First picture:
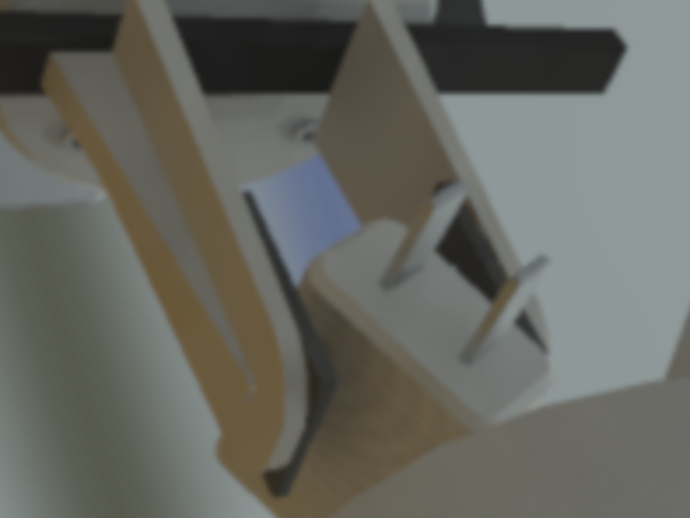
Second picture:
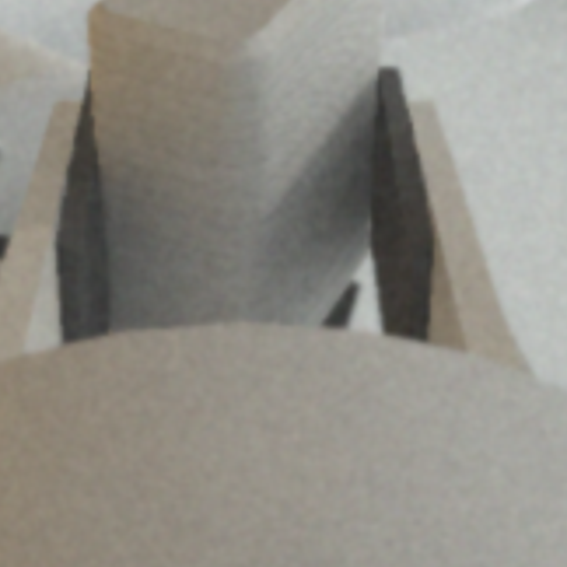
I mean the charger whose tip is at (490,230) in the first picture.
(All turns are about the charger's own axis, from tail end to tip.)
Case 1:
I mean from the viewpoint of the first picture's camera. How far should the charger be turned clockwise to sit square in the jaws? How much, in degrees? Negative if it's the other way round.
+27

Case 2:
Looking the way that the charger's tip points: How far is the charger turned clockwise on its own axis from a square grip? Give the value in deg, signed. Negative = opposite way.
+27

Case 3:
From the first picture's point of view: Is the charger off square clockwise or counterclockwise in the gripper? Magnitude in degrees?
27° counterclockwise

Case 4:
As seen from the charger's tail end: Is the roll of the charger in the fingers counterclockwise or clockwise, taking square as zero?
Clockwise
